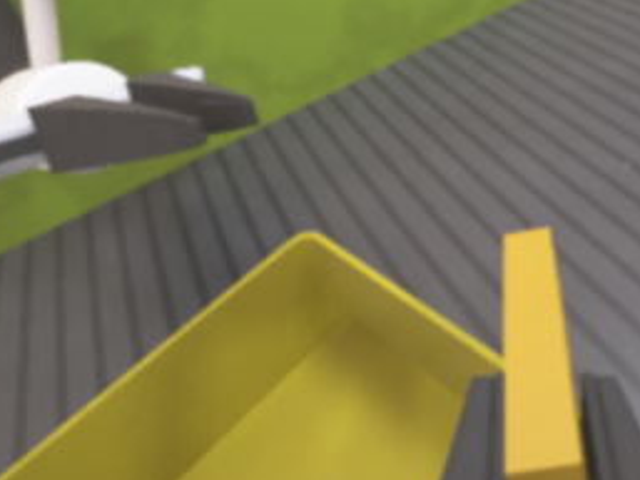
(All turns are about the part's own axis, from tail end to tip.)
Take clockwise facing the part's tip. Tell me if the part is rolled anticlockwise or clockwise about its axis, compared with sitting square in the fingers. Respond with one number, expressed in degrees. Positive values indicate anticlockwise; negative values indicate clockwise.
-11

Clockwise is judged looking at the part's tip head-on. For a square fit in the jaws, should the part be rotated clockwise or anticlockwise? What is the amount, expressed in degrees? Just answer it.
11 degrees anticlockwise

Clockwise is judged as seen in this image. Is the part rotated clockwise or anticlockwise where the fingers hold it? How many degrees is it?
11 degrees anticlockwise
